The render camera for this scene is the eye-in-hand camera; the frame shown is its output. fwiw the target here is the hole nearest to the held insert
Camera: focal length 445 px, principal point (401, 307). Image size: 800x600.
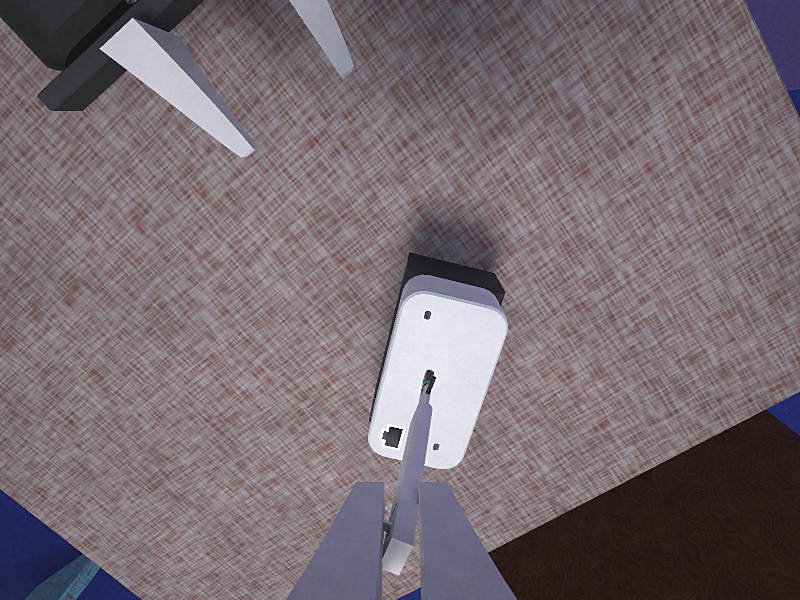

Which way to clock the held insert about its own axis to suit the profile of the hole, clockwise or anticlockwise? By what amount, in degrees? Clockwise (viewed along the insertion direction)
Unclear from this view: probably between 2° clockwise and 26° anticlockwise. I'd look again from closer, or from another side.
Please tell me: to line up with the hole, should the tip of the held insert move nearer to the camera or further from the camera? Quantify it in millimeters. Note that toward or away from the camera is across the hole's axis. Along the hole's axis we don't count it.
Further, 4 mm
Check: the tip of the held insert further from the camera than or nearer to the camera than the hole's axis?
Nearer
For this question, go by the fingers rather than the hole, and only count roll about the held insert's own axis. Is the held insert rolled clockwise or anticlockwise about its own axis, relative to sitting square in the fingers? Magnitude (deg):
Can't tell exactly from this view: probably between 26° clockwise and 3° anticlockwise. A closer look or another angle would help.
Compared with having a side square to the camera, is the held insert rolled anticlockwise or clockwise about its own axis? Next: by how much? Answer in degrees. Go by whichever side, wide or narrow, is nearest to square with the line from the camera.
Unclear from this view: somewhere between 32° clockwise and 3° clockwise. I'd look again from closer, or from another side.
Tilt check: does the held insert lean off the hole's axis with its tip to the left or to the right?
Right
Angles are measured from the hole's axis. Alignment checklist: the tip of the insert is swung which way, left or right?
right
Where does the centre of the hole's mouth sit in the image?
(427, 315)
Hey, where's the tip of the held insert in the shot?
(428, 374)
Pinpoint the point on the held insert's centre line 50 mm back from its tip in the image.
(407, 489)
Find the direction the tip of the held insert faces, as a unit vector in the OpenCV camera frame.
[0.15, -0.34, 0.93]
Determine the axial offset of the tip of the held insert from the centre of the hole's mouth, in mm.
62 mm
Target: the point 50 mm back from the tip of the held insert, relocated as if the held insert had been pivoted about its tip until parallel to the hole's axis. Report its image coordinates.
(431, 491)
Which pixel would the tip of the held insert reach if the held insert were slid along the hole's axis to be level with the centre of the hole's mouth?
(427, 307)
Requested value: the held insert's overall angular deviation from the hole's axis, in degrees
6°
